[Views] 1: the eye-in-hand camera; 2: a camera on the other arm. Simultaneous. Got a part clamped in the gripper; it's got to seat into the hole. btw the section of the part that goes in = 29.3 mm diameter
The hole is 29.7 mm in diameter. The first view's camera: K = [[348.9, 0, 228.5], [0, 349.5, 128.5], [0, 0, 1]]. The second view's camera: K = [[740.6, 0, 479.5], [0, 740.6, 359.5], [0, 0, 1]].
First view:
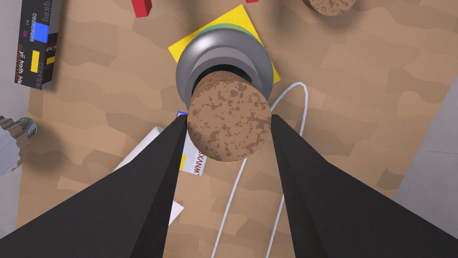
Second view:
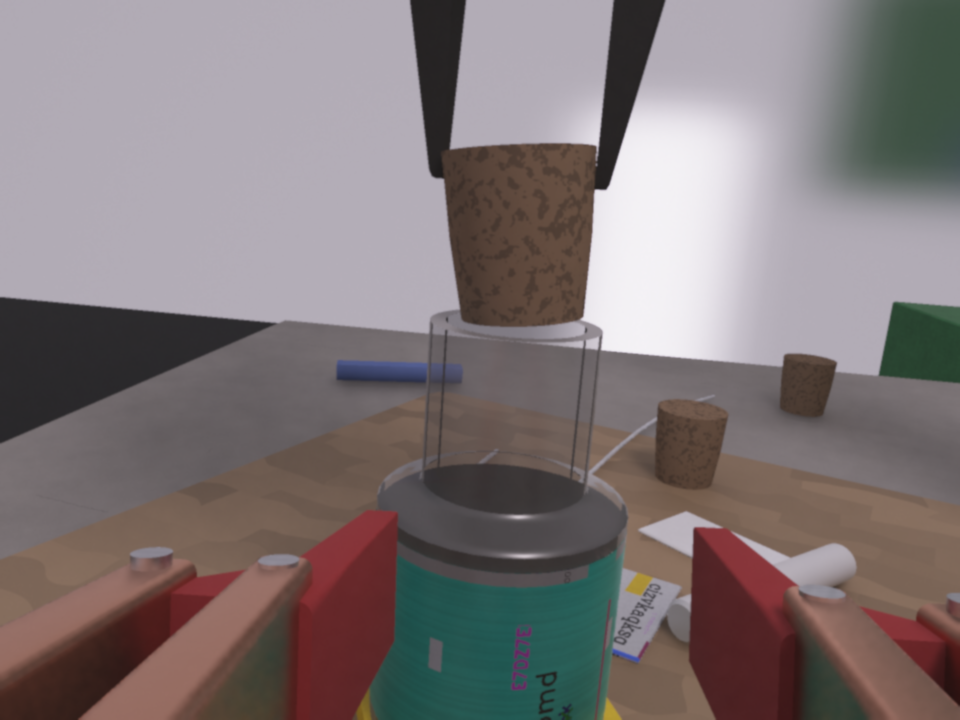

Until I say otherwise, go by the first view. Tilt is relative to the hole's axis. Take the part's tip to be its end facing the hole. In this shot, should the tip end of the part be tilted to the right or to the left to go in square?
It should be tilted to the right.
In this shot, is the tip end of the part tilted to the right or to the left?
It's tilted to the left.
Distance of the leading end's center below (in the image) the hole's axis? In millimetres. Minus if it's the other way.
0.6
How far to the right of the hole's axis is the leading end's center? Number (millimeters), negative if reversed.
-1.1
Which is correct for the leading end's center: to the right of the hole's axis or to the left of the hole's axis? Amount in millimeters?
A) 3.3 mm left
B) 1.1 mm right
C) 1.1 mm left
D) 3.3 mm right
C
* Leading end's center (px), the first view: [221, 98]
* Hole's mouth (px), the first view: [224, 96]
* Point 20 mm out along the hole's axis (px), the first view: [223, 109]
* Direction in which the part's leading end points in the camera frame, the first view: [-0.11, -0.34, 0.93]
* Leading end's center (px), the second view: [522, 316]
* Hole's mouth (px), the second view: [516, 323]
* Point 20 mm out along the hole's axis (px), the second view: [524, 227]
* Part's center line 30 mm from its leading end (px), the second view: [519, 169]
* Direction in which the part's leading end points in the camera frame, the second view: [0.03, 0.98, 0.21]
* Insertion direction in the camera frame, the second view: [-0.07, 0.97, 0.23]
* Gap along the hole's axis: 1.5 mm
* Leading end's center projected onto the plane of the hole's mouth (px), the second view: [521, 323]
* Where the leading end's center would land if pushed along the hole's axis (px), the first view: [221, 98]
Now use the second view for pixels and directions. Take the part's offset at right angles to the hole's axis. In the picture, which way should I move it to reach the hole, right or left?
left
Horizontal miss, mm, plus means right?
1.1 mm
